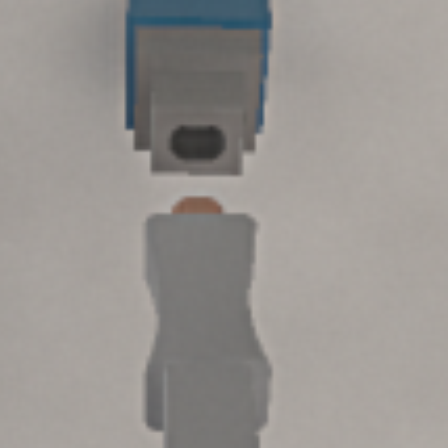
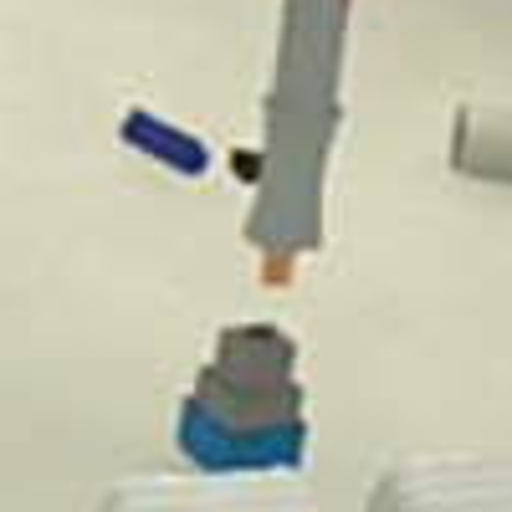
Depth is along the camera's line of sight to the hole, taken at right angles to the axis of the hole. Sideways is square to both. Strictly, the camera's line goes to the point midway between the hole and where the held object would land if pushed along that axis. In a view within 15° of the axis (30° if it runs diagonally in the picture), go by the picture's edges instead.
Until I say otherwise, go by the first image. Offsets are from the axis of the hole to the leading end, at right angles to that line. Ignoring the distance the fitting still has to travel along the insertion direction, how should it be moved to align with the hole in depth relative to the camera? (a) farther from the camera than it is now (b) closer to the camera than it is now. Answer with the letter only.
b
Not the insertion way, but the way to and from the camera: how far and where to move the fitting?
2.1 mm closer to the camera
